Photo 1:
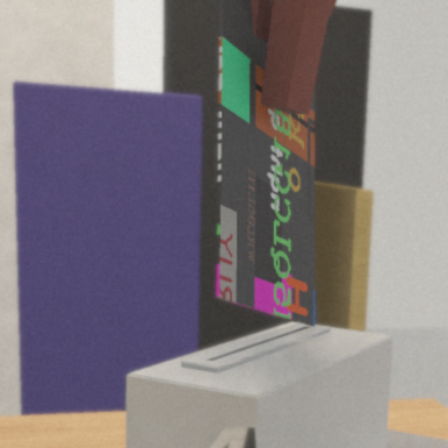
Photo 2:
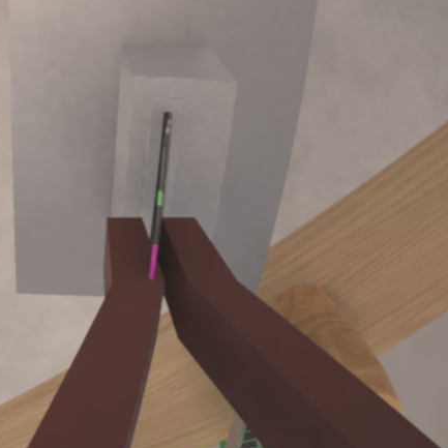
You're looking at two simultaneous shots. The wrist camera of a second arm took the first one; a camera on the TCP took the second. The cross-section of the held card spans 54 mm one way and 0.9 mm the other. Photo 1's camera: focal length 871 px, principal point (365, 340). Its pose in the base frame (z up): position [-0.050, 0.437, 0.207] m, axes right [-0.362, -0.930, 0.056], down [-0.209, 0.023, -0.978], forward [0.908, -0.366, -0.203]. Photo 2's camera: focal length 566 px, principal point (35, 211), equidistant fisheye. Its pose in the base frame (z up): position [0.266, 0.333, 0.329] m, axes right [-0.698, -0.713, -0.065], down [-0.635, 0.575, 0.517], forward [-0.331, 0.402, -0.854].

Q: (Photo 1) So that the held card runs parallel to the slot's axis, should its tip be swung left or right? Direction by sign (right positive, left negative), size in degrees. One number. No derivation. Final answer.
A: -2
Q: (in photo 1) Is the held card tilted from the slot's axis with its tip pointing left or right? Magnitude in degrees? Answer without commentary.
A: Right, 2 deg
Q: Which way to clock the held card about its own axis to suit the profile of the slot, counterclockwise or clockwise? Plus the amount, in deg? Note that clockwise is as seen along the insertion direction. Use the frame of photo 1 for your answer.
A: 0 deg
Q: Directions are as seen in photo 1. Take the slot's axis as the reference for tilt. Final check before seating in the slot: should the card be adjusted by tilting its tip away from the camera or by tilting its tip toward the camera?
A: It should be adjusted by tilting its tip 20° away from the camera.
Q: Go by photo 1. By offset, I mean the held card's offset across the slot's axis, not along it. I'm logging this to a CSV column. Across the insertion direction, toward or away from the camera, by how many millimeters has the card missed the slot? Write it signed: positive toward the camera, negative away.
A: -1.2
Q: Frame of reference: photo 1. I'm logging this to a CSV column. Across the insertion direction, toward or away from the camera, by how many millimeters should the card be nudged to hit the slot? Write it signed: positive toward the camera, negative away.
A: 1.2
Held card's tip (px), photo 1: (270, 313)
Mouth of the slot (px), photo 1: (264, 341)
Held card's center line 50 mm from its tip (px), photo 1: (271, 138)
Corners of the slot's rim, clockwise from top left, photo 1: (206, 359), (305, 326), (311, 327), (213, 360)
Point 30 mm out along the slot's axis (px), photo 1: (267, 232)
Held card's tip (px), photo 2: (164, 191)
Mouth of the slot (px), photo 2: (158, 185)
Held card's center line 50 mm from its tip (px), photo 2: (158, 233)
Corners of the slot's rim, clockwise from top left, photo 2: (163, 112), (169, 113), (153, 249), (148, 249)
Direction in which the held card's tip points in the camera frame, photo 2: [0.25, -0.24, 0.94]
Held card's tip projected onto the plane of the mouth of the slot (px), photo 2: (161, 181)
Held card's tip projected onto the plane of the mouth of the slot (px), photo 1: (269, 341)
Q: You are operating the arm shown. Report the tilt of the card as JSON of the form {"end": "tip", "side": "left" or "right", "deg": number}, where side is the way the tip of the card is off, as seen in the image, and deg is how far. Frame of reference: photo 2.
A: {"end": "tip", "side": "right", "deg": 5}
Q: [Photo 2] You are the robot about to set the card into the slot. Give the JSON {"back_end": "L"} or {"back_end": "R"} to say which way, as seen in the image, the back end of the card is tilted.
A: {"back_end": "L"}
